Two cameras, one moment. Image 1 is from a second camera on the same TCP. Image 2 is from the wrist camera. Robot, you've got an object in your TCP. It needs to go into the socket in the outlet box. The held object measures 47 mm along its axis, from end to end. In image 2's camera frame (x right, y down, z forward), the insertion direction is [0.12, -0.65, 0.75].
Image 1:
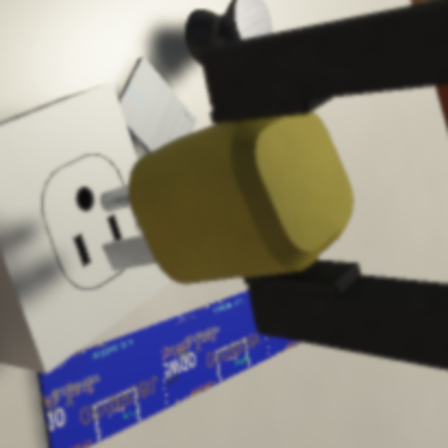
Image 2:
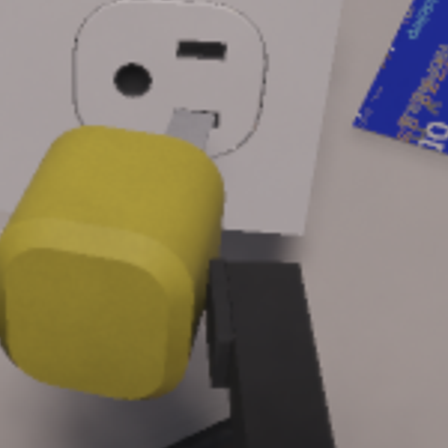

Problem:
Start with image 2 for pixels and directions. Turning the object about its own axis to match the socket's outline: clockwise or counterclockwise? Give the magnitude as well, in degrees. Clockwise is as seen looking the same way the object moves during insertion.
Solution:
0°

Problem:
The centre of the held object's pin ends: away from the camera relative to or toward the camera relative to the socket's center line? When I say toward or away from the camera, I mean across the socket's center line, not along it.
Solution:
Away

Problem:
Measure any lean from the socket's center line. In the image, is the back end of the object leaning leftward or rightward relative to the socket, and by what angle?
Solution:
Leftward, 8°

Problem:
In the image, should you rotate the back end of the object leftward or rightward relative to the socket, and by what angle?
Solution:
Rightward, 8°
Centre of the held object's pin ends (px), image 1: (116, 225)
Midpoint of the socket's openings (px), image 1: (92, 220)
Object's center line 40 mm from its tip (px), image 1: (273, 185)
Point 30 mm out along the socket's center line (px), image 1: (193, 213)
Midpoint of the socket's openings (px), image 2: (167, 83)
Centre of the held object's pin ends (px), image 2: (160, 144)
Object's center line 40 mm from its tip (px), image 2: (97, 296)
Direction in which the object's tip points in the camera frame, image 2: [0.26, -0.63, 0.73]
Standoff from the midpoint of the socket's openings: 1.2 cm
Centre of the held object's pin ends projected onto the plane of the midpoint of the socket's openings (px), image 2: (166, 107)
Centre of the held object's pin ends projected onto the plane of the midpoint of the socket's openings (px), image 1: (80, 228)

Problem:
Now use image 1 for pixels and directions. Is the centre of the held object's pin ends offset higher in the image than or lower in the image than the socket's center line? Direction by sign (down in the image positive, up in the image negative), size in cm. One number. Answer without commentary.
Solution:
0.2

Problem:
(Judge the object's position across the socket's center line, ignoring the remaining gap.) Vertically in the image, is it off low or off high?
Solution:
Low
